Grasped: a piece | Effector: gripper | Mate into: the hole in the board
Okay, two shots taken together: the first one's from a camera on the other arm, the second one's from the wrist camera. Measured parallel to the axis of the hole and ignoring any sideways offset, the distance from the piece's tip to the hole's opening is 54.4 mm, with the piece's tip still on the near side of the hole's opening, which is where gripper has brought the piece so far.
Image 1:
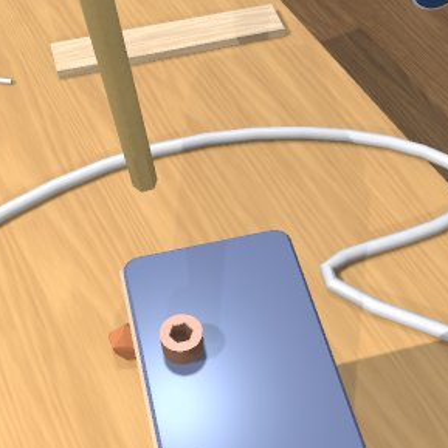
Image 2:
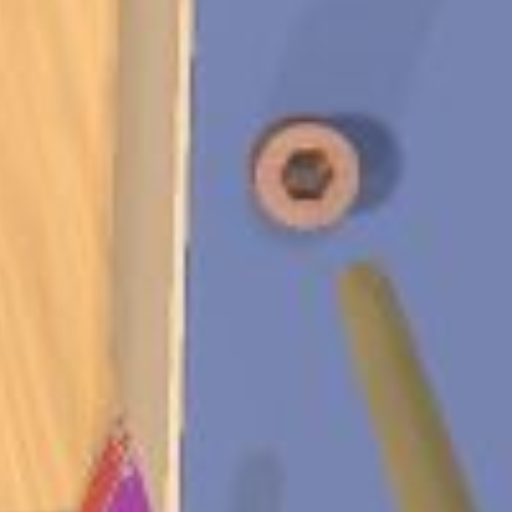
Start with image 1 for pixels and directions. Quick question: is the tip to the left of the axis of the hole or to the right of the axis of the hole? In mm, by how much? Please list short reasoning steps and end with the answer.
Tip at [145, 183], hole at [181, 332]
Gap along the axis ≈ 54.4 mm
Pushed straight in, it lands at [170, 334]
Its miss has a component of 10.4 px to the left
Scale that way ≈ 4.22 px/mm
Offset = 10.4 / 4.22 = 2.5 mm
Final answer: 2.5 mm left
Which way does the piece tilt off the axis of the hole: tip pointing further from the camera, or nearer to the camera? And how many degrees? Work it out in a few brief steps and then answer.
If it were straight, the piece would be seen about 42° from end-on
It's seen about 39° from end-on
Its back end leans 42 - 39 = 3° nearer to the camera, so its tip points further from the camera
Final answer: 3° further
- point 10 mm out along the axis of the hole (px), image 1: [177, 310]
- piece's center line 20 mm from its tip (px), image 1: [125, 108]
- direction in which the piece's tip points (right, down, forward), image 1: [0.01, 0.53, 0.85]
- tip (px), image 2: [362, 284]
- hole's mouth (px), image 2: [307, 176]
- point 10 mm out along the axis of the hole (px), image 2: [321, 193]
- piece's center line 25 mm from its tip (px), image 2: [391, 372]
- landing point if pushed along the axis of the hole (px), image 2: [283, 175]
